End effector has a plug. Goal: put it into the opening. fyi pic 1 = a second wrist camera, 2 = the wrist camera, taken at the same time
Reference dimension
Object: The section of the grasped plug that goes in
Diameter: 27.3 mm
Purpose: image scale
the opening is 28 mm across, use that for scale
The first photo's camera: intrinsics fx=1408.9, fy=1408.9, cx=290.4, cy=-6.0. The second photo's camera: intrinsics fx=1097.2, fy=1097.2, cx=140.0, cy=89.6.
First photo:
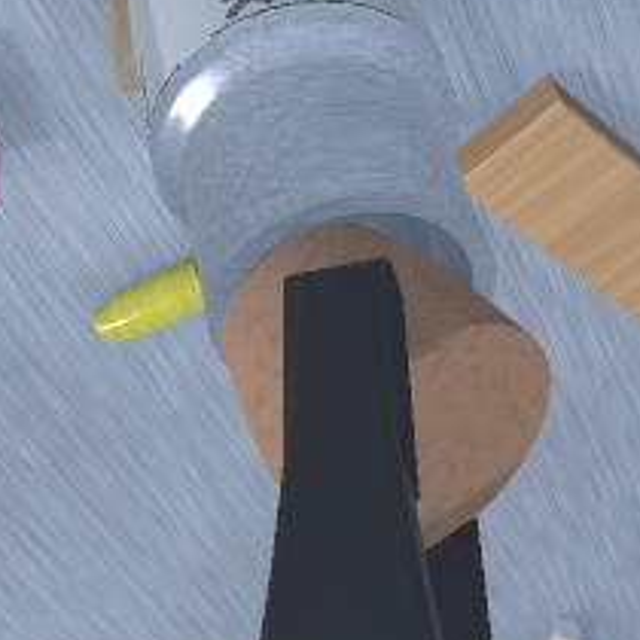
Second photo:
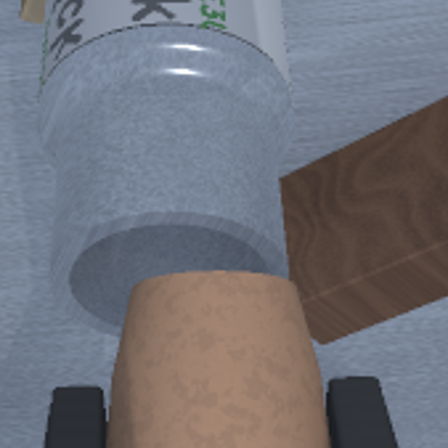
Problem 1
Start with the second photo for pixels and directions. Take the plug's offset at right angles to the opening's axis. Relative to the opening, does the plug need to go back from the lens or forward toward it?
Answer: Back from the lens, 4 mm.

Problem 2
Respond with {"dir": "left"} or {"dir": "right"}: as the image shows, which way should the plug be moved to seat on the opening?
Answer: {"dir": "left"}

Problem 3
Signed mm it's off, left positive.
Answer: -6 mm

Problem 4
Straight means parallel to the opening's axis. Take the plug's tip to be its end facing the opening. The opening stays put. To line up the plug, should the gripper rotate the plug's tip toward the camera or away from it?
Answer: Rotate the tip 20° away from the camera.
